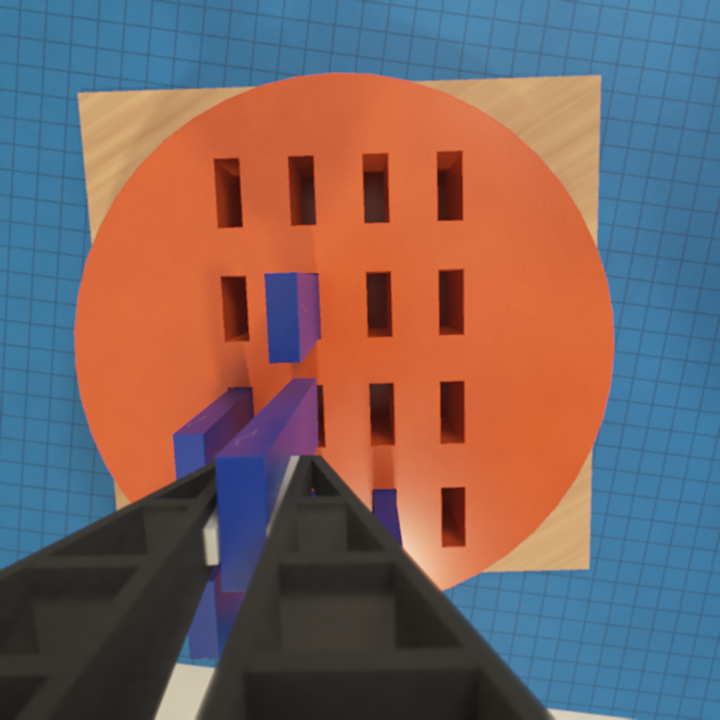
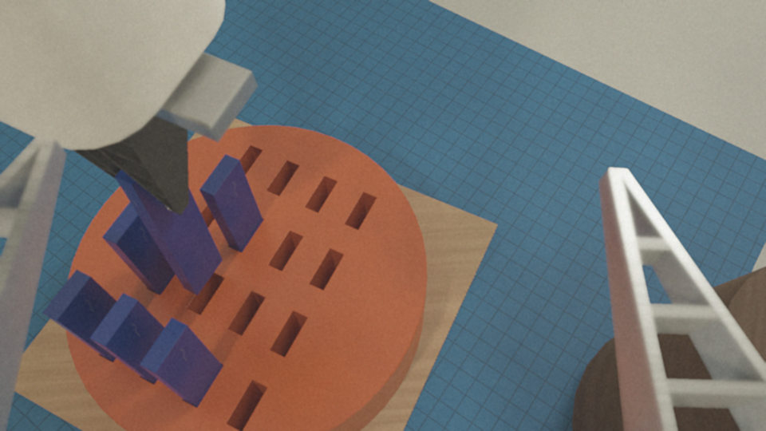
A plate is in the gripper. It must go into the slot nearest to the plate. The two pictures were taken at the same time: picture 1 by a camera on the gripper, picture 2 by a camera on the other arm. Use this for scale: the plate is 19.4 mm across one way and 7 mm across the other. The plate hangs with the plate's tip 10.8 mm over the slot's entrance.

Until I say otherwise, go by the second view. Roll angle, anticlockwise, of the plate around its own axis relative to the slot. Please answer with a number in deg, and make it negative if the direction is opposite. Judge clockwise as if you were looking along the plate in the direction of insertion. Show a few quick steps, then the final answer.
Across its tip, its midline runs from (190, 292) to (216, 257)
Matched to the slot, that would run from (191, 292) to (216, 257)
So it's rolled about 1° clockwise
Answer: -1
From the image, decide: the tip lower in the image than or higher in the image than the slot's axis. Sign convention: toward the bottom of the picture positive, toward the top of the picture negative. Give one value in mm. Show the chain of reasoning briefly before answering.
Tip at (203, 274), slot at (205, 292)
Gap along the axis ≈ 10.8 mm
Pushed straight in, it lands at (210, 283)
Its miss has a component of 9.0 px toward the top of the picture
Scale that way ≈ 2.04 px/mm
Offset = 9.0 / 2.04 = 4.4 mm
Answer: -4.4
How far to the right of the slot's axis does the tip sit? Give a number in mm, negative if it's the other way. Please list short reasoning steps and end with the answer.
Tip at (203, 274), slot at (205, 292)
Gap along the axis ≈ 10.8 mm
Pushed straight in, it lands at (210, 283)
Its miss has a component of 3.2 px to the right
Scale that way ≈ 2.16 px/mm
Offset = 3.2 / 2.16 = 1.5 mm
Answer: 1.5
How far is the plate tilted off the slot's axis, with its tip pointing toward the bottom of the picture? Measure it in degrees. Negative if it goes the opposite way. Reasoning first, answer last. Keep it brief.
Tip at (203, 274)
50 mm back along its center line: (172, 215)
If it were straight, that would be at (167, 220)
The difference has a component of 5.0 px toward the top of the picture
At about 2.35 px/mm, that's 5.0 / 2.35 = 2.1 mm
Its rear end leans asin(2.1 / 50) = 2° that way, so its tip points toward the bottom of the picture
Answer: 2
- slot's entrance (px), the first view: (311, 417)
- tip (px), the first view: (305, 410)
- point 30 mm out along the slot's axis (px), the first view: (301, 445)
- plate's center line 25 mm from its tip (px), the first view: (295, 429)
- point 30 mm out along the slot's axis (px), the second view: (186, 265)
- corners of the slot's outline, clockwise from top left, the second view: (211, 271), (224, 278), (200, 315), (186, 308)
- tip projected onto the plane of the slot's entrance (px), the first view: (309, 402)
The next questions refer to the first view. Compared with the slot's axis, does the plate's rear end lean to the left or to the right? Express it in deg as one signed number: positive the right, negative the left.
0
